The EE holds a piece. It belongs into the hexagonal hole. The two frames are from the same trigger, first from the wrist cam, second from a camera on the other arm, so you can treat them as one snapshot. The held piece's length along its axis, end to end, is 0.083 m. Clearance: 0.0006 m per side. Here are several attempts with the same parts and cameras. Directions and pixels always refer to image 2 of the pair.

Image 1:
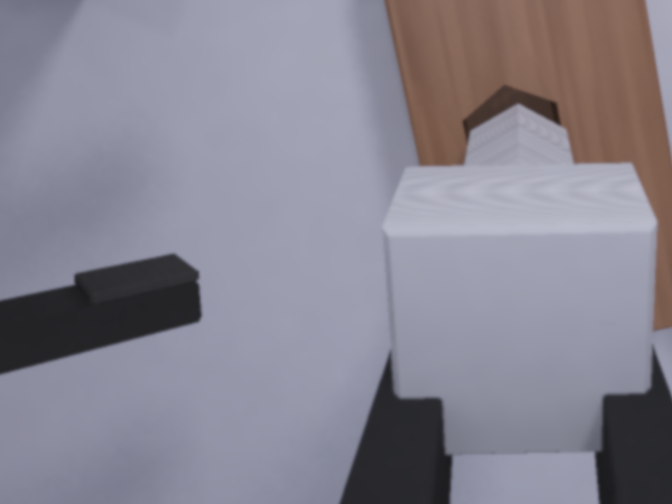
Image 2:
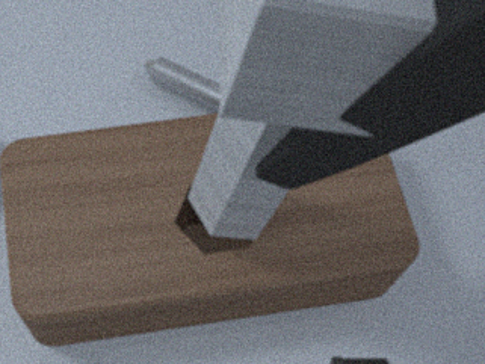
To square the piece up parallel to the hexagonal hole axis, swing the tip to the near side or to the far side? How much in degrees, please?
Near side, 1°

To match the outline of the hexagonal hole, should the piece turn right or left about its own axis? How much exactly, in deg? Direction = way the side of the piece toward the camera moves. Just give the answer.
Right, 10°

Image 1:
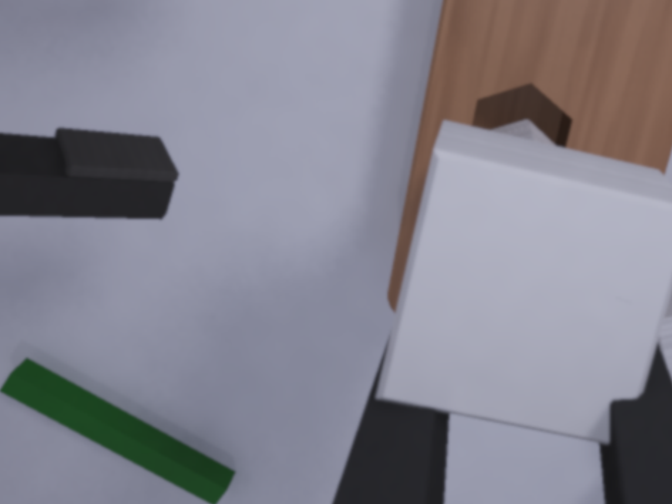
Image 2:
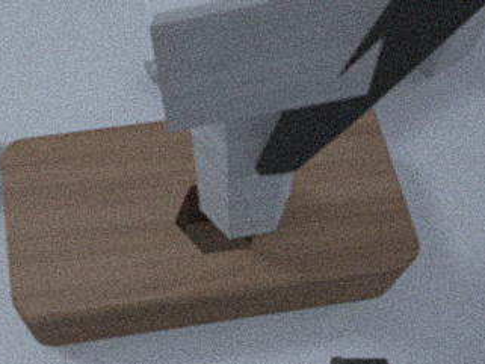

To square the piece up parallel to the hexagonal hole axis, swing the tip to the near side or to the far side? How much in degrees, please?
Near side, 2°

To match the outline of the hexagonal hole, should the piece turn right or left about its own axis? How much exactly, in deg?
Right, 2°

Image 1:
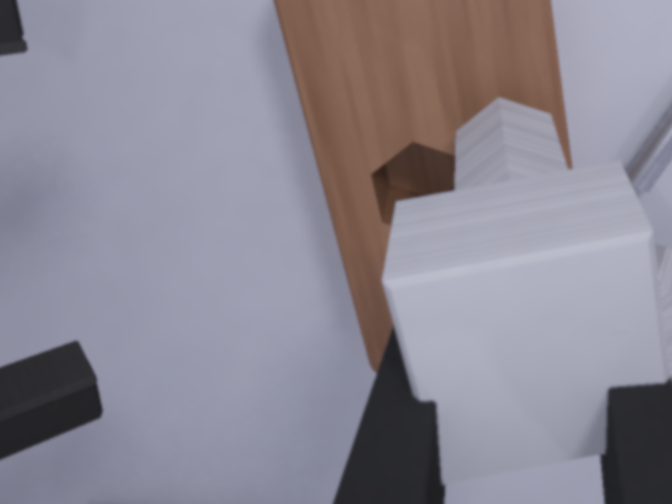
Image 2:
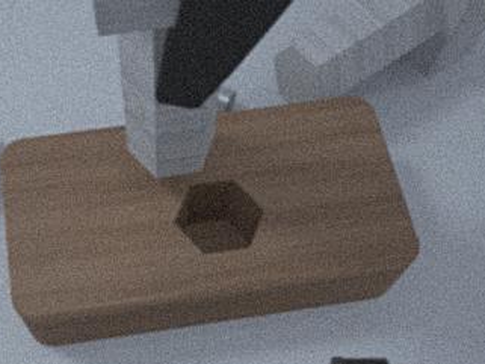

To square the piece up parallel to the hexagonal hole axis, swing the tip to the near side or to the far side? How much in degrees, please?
0°

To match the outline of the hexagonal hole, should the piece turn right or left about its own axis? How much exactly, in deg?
Left, 1°

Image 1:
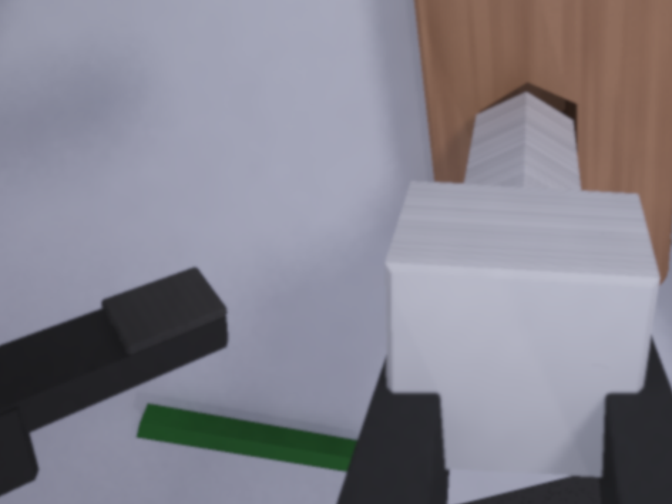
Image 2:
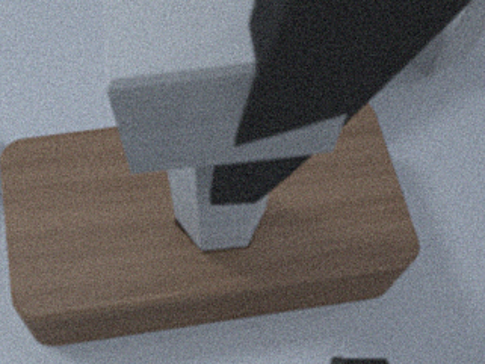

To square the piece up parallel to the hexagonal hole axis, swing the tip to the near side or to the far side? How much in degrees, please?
Near side, 7°

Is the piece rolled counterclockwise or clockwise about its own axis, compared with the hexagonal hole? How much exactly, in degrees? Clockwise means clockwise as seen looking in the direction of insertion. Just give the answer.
Clockwise, 6°

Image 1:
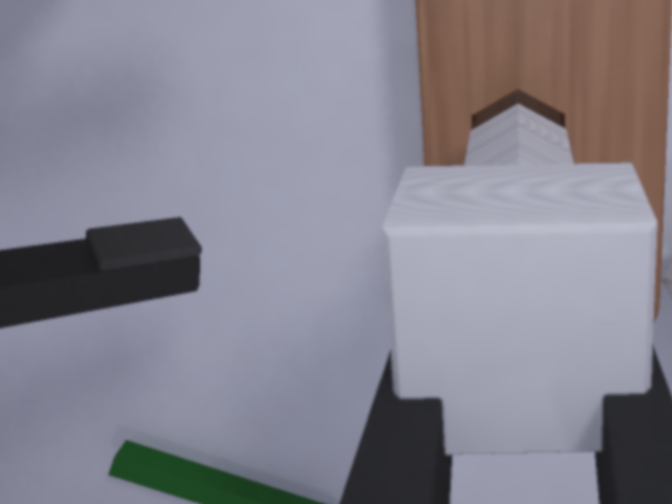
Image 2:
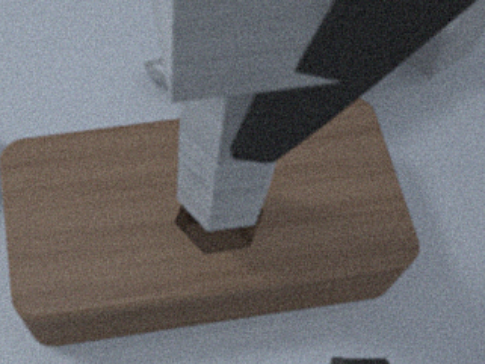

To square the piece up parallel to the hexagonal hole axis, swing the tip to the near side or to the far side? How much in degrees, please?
0°

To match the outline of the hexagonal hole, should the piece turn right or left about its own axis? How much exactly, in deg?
0°
